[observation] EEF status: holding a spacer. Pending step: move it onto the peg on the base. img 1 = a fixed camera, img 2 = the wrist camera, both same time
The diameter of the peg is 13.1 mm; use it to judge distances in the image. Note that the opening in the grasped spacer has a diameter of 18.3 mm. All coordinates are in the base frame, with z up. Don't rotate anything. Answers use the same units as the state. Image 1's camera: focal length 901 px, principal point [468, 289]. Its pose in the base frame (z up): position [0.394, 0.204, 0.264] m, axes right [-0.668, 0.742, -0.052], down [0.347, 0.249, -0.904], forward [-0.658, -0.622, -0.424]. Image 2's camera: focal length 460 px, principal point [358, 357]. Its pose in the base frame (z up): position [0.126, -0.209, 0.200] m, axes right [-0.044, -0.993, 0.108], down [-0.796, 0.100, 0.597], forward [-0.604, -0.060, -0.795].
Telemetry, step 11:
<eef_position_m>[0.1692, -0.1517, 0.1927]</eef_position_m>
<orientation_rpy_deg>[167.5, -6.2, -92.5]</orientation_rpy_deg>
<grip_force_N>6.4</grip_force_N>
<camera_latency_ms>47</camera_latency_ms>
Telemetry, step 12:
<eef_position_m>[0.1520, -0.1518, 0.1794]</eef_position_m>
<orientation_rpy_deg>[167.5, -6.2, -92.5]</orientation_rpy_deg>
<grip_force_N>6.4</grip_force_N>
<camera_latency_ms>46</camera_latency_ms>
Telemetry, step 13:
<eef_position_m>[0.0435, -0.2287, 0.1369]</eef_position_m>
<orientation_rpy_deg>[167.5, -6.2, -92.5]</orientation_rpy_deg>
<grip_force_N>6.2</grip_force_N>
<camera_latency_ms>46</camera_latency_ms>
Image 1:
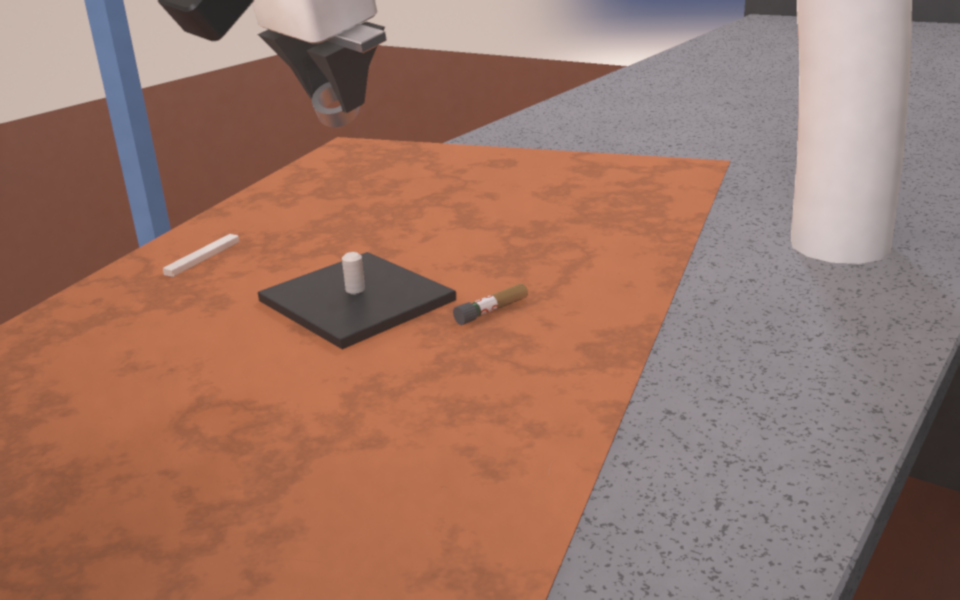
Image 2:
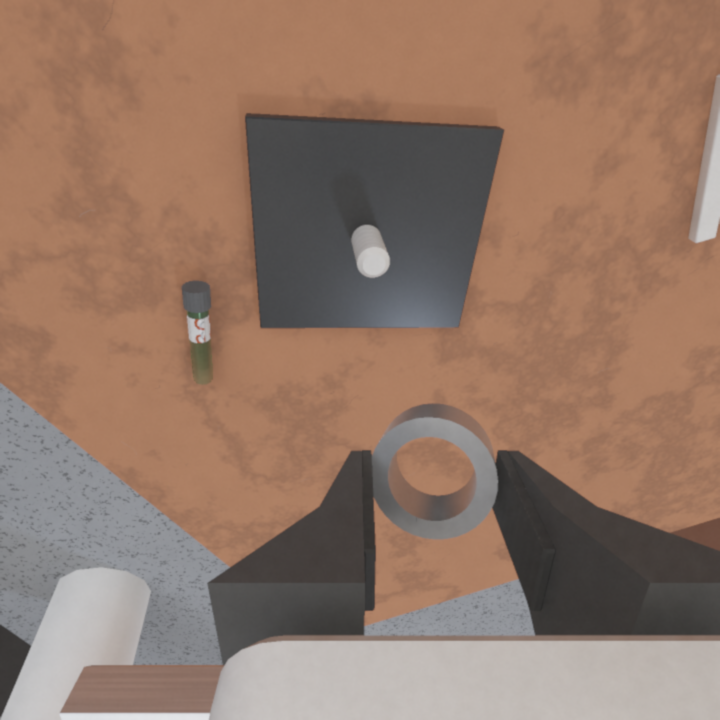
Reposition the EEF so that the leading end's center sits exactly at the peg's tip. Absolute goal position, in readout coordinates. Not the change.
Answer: [0.0477, -0.2273, 0.0417]
